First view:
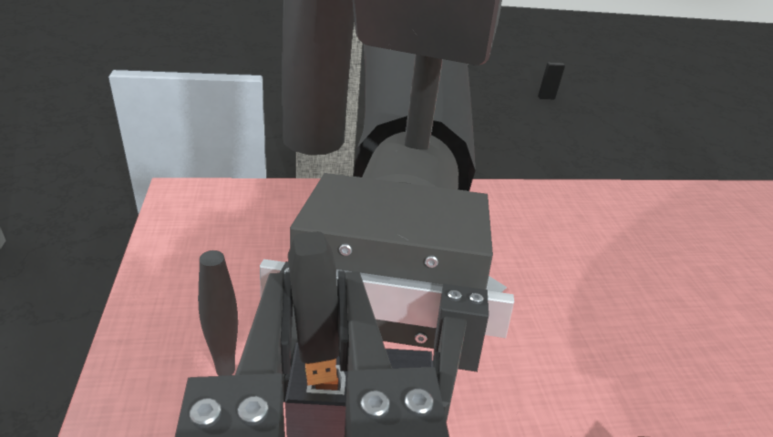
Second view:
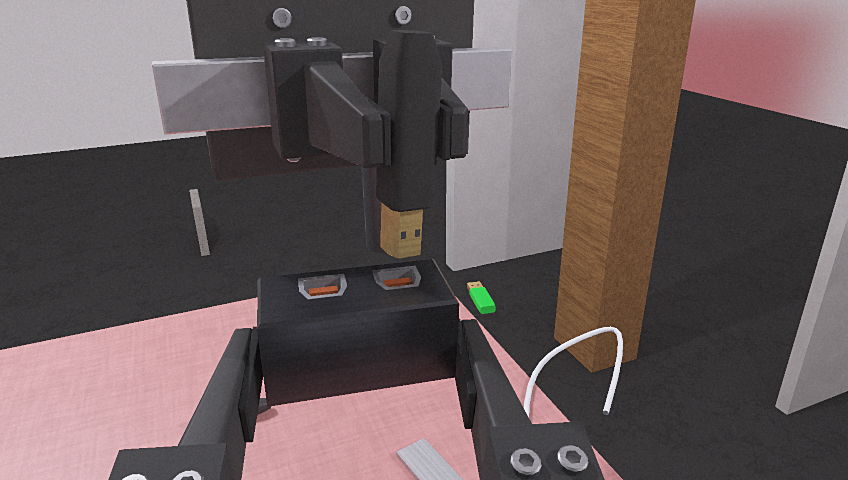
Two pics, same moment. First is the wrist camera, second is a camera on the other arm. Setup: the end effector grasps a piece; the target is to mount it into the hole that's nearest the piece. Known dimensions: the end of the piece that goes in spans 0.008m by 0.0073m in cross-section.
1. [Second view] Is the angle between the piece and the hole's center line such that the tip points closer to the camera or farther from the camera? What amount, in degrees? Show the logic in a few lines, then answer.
Tip at [402, 251]
30 mm back along its center line: [407, 122]
If it were straight, that would be at [400, 123]
The difference has a component of 1.2 px farther from the camera
At about 1.16 px/mm, that's 1.2 / 1.16 = 1.0 mm
Its rear end leans asin(1.0 / 30) = 2° that way, so its tip points closer to the camera
Answer: closer, 2°
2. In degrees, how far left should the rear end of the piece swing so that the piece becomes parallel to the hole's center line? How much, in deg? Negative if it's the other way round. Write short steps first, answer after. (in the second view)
Tip at [402, 251]
30 mm back along its center line: [407, 122]
If it were straight, that would be at [400, 123]
The difference has a component of 7.0 px right
At about 4.72 px/mm, that's 7.0 / 4.72 = 1.5 mm
Its rear end leans asin(1.5 / 30) = 3° that way, so its tip points left
Answer: 3
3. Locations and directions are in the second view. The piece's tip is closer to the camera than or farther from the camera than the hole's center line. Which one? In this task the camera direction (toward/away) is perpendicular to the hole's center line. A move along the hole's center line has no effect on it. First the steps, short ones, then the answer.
The second view: tip at [402, 251], hole at [397, 277]
The first view: tip at [320, 372], hole at [327, 378]
Let g be the gap along the axis, d the offset away from the second view's camera, and s the offset to the right in the second view
s ≈ 1.2 mm
In the second view it looks 6.1 mm out along the axis: 0.88 g + 0.48 d = 6.1
In the first view it looks 1.6 mm out along the axis: 0.59 g - 0.78 d + 0.22 s = 1.6
Solving: g = 5.6 mm, d = 2.5 mm
Answer: farther
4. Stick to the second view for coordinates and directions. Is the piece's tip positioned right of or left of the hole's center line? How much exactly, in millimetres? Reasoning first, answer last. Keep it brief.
Tip at [402, 251], hole at [397, 277]
Gap along the axis ≈ 5.6 mm
Pushed straight in, it lands at [402, 272]
Its miss has a component of 5.0 px right
Scale that way ≈ 4.29 px/mm
Offset = 5.0 / 4.29 = 1.2 mm
Answer: right, 1.2 mm
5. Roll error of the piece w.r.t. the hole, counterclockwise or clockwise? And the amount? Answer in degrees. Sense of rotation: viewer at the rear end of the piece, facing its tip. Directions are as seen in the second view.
counterclockwise, 14°
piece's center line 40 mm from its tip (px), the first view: [312, 270]
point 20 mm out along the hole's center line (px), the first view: [328, 332]
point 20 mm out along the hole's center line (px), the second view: [396, 197]
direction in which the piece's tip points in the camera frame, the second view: [-0.05, 0.93, 0.38]
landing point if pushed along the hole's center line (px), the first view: [320, 384]
